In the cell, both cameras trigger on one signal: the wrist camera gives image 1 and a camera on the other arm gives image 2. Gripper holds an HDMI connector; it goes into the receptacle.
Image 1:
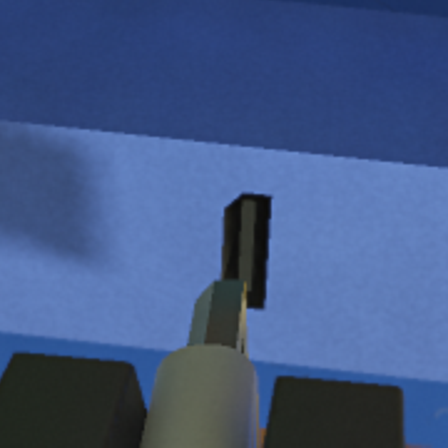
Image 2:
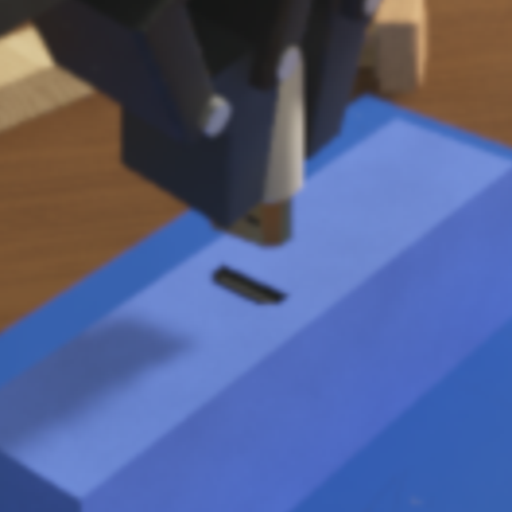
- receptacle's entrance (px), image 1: [245, 251]
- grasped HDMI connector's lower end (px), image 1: [223, 340]
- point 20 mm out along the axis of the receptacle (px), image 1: [200, 422]
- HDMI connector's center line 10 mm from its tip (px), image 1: [209, 437]
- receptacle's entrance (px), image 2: [246, 286]
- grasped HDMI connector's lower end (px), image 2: [246, 233]
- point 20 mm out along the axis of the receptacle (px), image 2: [236, 176]
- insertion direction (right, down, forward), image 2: [0.04, 0.90, 0.44]
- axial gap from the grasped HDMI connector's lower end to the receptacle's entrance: 10 mm
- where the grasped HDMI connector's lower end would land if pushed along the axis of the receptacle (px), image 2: [251, 289]
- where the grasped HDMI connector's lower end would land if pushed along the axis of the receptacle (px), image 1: [244, 260]
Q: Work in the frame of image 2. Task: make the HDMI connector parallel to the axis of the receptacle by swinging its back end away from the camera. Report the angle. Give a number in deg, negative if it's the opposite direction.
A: -4
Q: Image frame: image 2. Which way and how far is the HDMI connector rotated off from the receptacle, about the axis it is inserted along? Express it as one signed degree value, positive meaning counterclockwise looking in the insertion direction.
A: +5°
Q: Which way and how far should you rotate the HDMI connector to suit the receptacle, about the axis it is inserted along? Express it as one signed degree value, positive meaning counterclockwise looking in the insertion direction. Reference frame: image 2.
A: -5°
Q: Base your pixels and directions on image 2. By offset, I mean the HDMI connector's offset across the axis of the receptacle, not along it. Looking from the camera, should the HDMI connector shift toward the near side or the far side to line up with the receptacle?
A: Far side
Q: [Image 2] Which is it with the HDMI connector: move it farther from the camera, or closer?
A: Move it farther from the camera, 1 mm.
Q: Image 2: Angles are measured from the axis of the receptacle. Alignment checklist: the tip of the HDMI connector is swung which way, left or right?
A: left
